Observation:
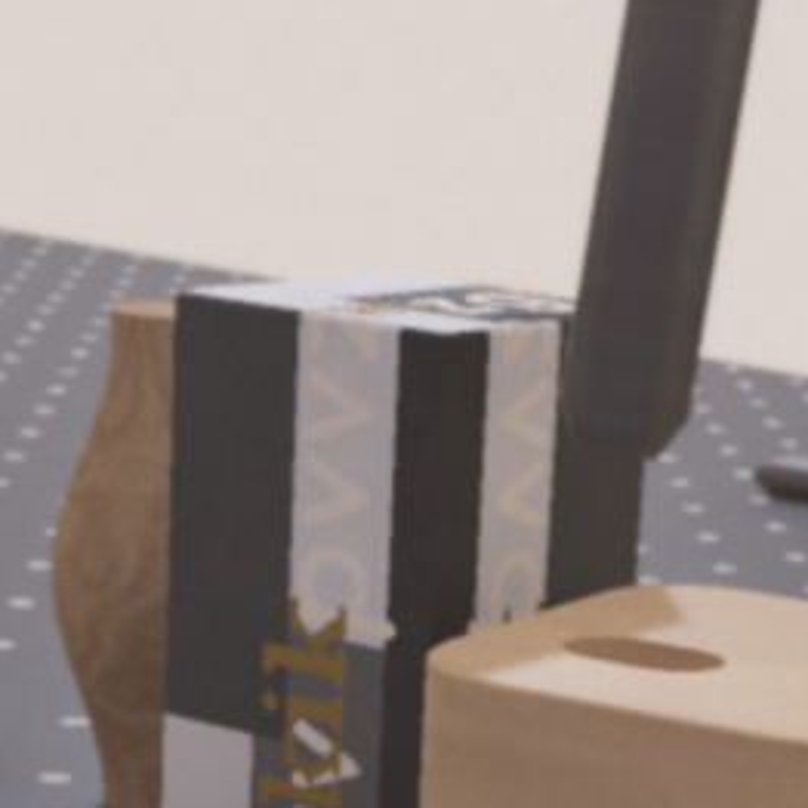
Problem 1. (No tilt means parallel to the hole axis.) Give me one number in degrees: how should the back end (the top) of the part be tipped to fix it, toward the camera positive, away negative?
+9°

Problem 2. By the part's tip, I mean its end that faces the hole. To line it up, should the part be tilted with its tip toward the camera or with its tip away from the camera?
Tilt it 9° with its tip away from the camera.

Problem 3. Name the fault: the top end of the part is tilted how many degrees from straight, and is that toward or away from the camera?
9 degrees away from the camera

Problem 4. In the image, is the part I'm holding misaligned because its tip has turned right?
No

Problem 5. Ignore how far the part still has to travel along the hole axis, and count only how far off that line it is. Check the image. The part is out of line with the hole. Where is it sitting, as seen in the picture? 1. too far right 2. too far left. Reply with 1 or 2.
2

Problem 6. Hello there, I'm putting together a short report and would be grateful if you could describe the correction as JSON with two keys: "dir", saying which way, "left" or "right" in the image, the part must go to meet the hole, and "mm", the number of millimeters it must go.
{"dir": "right", "mm": 4}

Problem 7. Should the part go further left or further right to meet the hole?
right
